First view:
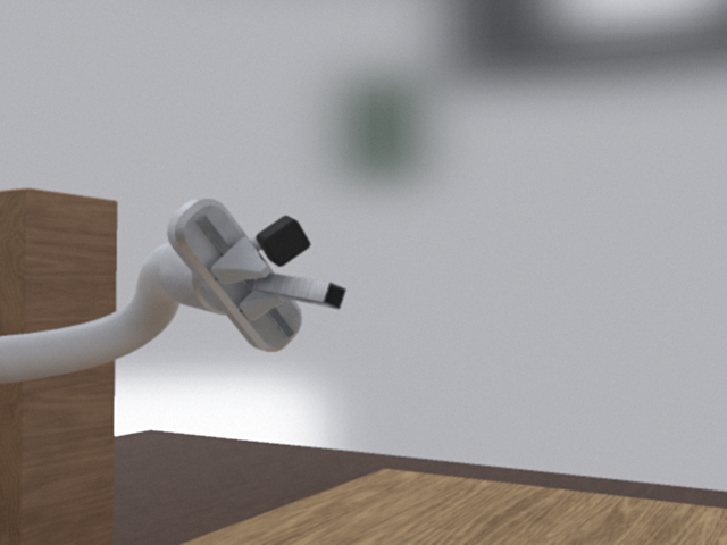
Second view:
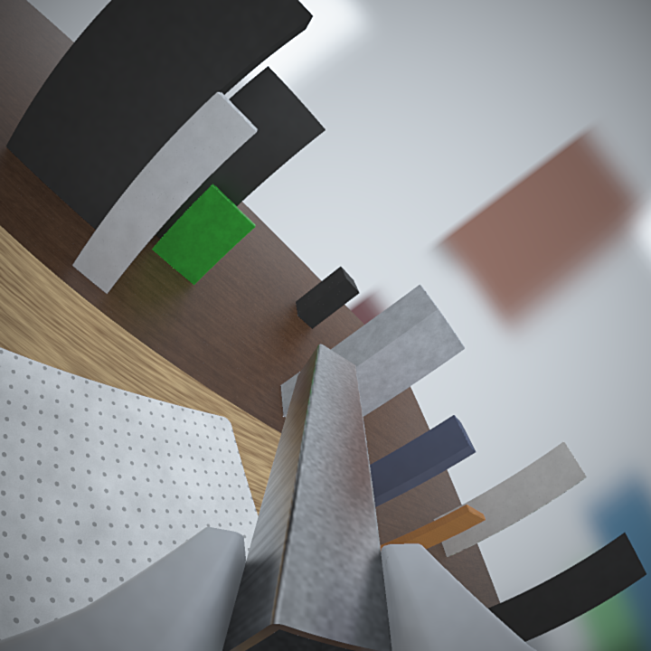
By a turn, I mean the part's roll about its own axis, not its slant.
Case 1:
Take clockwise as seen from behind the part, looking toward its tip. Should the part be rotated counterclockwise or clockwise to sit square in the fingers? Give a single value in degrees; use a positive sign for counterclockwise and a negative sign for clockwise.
29
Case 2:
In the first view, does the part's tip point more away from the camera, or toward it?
toward
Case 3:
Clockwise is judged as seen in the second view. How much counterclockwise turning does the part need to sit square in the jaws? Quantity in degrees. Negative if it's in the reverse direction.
29
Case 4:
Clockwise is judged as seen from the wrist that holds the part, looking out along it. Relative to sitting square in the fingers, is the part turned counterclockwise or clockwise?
clockwise
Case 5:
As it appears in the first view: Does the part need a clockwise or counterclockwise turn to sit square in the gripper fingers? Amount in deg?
clockwise, 29 degrees
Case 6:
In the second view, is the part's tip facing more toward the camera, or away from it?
away
